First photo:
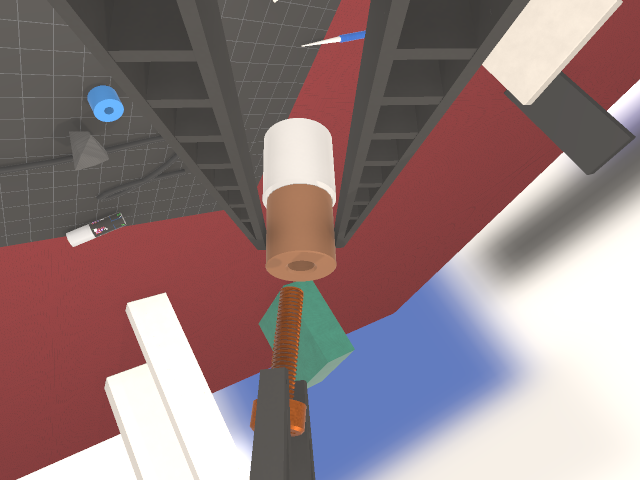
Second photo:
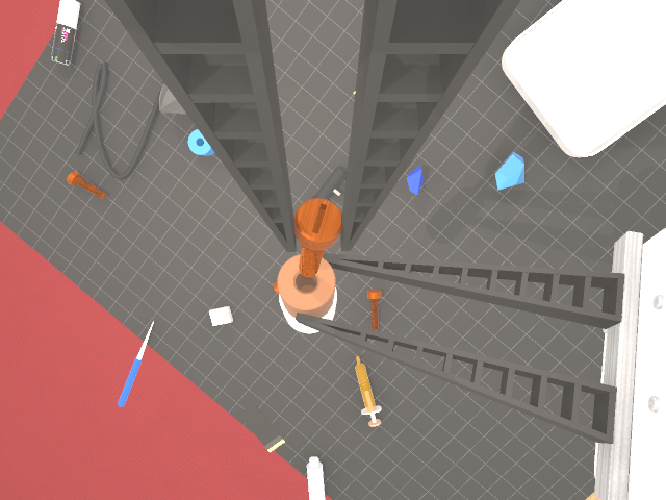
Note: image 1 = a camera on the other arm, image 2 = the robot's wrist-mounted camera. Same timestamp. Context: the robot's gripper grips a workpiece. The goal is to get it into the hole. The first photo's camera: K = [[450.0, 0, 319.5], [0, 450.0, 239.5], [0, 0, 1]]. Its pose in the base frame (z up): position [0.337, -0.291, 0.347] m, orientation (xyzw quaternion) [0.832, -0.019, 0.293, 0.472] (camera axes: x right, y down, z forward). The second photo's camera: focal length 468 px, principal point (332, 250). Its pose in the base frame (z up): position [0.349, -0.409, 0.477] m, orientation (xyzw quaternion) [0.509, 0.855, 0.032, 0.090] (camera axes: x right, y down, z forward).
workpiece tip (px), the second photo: (308, 268)
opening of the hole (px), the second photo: (306, 281)
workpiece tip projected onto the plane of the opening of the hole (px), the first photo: (291, 267)
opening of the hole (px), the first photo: (301, 267)
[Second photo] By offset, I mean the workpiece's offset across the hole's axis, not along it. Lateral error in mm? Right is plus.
1 mm
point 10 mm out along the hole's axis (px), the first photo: (301, 295)
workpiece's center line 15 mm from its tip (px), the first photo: (287, 334)
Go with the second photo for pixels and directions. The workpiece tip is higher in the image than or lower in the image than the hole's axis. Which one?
higher
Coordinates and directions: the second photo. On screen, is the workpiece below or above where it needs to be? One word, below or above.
above
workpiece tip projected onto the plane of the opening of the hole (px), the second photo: (309, 273)
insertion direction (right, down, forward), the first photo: [-0.04, -0.88, 0.48]
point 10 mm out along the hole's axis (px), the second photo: (305, 274)
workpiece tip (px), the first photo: (292, 291)
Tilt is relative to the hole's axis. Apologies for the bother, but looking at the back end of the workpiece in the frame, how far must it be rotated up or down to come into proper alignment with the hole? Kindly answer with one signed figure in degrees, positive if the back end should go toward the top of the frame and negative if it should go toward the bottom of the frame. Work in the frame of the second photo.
-5°
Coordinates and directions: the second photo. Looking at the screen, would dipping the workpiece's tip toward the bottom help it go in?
No
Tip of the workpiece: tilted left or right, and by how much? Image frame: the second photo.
Left by 6°
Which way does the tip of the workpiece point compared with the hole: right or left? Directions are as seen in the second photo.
Left
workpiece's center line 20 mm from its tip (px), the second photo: (313, 248)
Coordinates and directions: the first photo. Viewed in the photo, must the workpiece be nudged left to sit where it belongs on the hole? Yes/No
No
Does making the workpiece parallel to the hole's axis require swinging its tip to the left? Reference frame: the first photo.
yes
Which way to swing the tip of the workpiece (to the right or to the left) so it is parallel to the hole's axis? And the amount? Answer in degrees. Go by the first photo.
left, 6 degrees
